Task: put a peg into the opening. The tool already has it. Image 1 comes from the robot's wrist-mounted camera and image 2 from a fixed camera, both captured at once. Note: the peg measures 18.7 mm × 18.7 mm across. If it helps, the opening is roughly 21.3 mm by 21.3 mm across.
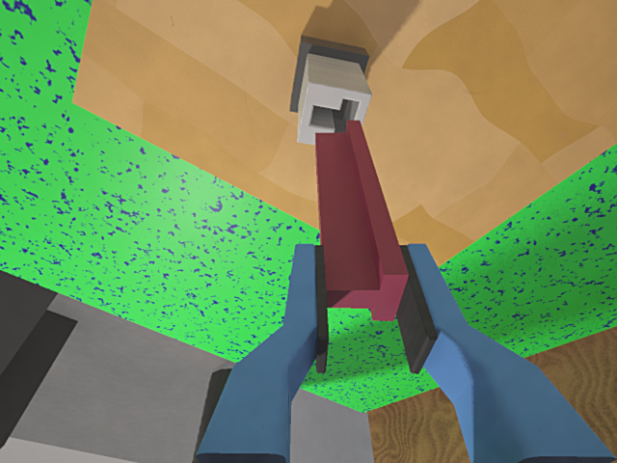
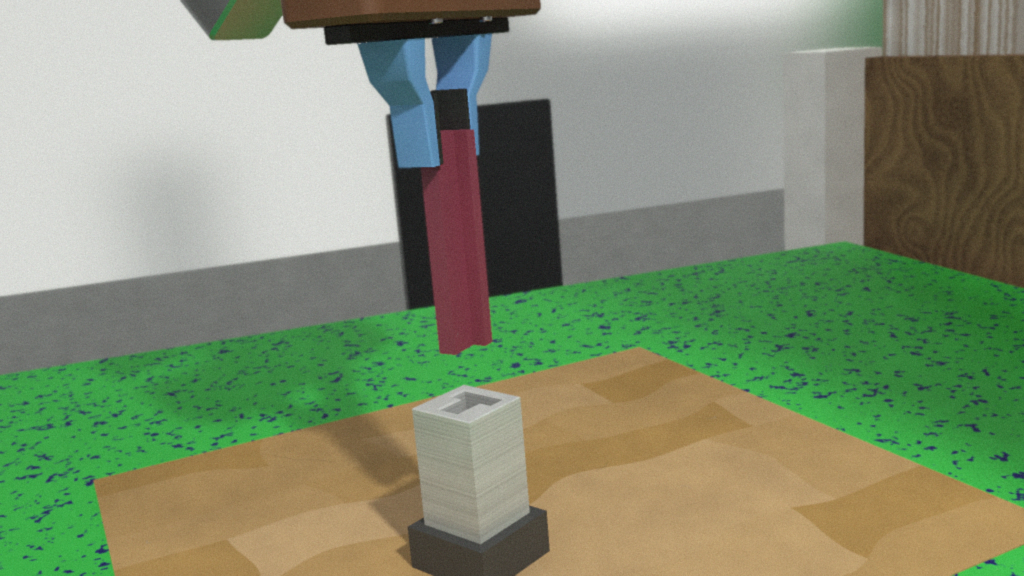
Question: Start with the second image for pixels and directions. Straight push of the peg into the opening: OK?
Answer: Not yet. Twist the peg 11 degrees clockwise, as seen from its tail end. Then slide it straight in.
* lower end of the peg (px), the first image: (336, 140)
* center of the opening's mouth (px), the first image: (332, 119)
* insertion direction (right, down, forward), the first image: [0.01, -0.65, 0.76]
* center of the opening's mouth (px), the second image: (466, 402)
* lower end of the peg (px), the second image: (460, 347)
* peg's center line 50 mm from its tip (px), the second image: (448, 222)
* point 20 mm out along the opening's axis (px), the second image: (461, 354)
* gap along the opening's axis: 23.2 mm
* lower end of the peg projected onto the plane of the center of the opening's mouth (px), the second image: (465, 402)
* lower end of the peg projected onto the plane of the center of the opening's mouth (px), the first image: (332, 118)
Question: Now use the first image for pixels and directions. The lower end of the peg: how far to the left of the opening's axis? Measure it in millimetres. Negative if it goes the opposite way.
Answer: -0.1
